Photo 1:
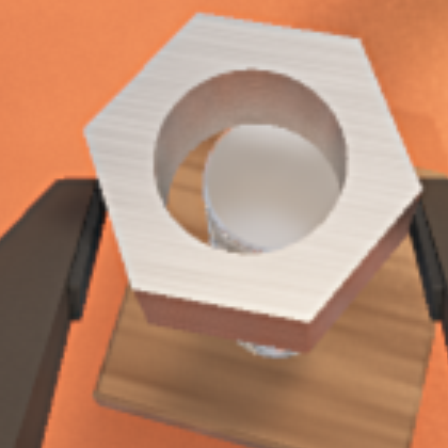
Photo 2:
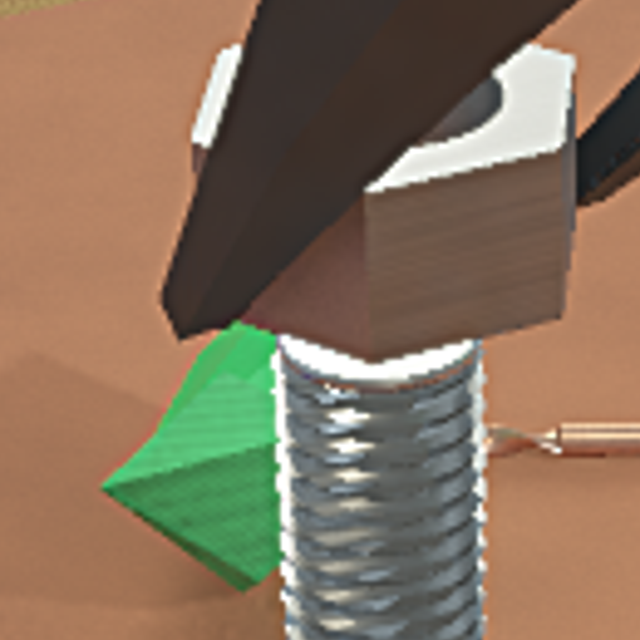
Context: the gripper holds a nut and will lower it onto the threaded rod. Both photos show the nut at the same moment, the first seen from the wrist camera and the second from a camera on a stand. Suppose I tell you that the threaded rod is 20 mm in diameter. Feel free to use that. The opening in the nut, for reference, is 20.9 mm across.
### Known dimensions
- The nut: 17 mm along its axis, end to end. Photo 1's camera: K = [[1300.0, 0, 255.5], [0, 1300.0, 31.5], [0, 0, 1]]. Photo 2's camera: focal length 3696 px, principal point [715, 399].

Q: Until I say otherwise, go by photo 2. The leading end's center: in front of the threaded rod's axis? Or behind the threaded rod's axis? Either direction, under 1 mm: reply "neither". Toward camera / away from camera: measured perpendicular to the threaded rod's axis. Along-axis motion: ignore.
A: in front
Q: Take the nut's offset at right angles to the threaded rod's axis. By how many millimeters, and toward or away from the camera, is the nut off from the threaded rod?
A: 7.1 mm toward the camera.
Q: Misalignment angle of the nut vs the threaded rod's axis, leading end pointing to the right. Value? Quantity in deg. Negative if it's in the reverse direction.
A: 1
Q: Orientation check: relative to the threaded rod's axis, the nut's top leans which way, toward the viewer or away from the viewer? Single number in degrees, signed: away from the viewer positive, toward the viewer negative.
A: 0
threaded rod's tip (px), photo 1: [277, 179]
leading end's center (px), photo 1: [254, 206]
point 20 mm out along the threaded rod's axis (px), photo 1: [277, 124]
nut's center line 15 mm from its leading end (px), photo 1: [250, 165]
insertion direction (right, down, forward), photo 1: [0.01, 0.41, 0.91]
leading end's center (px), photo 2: [393, 267]
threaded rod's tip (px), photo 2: [378, 330]
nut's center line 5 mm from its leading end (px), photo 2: [391, 218]
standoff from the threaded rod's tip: 1.05 cm
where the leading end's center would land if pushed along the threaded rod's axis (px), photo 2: [395, 367]
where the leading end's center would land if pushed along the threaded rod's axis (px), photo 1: [255, 230]
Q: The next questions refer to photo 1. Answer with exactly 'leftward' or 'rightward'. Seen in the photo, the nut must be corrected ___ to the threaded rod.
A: rightward
